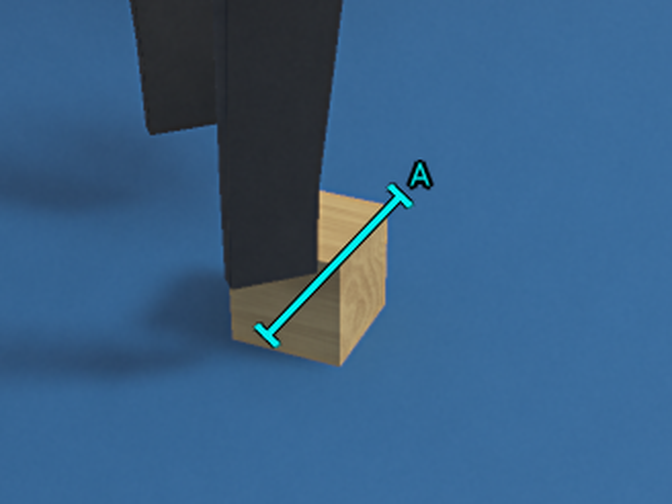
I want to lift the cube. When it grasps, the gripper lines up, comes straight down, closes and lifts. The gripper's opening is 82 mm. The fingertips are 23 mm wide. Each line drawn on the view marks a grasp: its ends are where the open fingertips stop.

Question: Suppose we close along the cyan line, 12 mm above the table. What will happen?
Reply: It's held firmly, and lifts cleanly.
